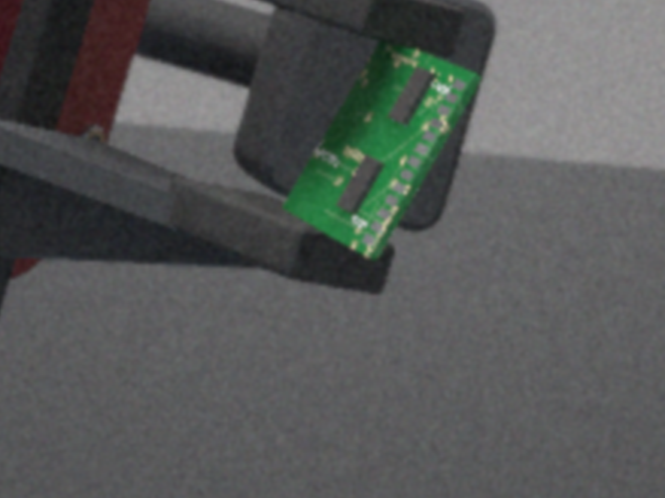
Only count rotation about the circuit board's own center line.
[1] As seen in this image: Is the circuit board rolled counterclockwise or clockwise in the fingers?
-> clockwise
